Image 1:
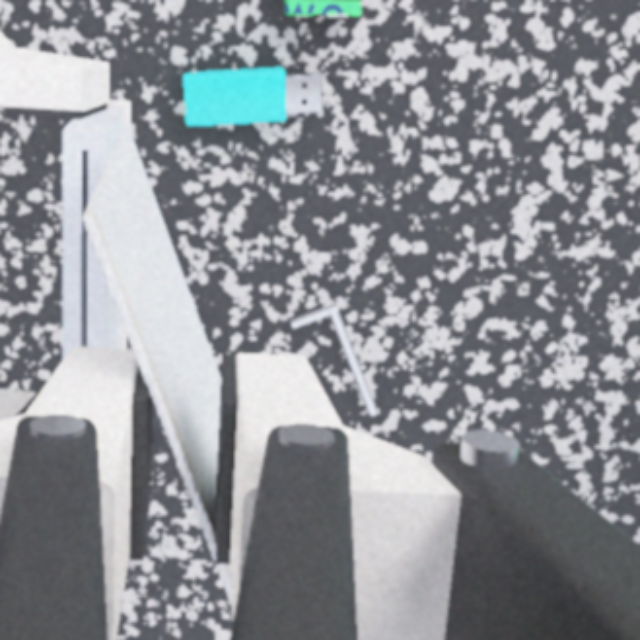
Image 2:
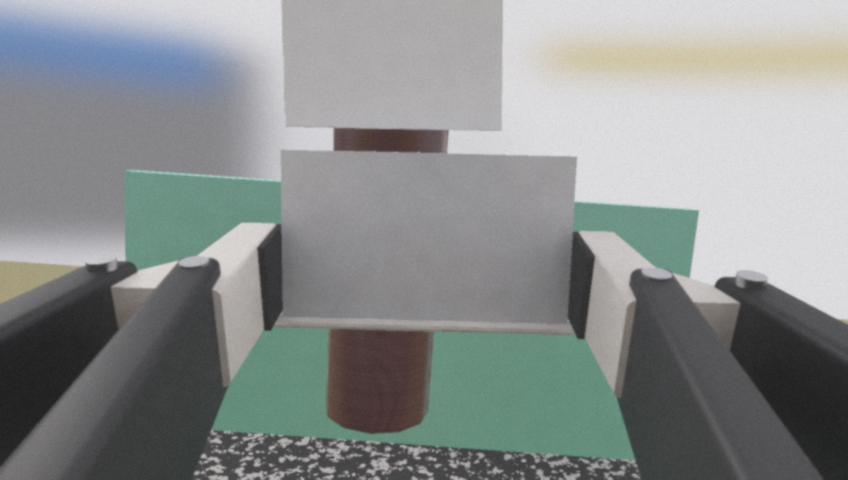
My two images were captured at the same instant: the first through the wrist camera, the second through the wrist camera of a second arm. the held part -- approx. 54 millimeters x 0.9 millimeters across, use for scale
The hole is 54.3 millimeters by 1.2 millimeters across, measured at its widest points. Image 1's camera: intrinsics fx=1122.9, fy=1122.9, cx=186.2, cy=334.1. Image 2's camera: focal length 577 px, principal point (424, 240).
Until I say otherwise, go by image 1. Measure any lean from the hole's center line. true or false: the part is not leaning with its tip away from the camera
false
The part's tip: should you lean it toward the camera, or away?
toward
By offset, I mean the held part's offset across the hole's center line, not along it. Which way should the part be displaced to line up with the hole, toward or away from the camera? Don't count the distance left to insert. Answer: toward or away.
away
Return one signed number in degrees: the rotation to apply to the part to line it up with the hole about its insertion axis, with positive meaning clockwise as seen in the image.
21
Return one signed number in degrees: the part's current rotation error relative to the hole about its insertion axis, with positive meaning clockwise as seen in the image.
-21
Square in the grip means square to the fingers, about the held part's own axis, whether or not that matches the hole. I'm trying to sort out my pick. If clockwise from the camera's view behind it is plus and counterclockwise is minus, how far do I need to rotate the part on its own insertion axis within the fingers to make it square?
22°
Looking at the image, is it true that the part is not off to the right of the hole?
No
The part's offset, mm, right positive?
15.2 mm
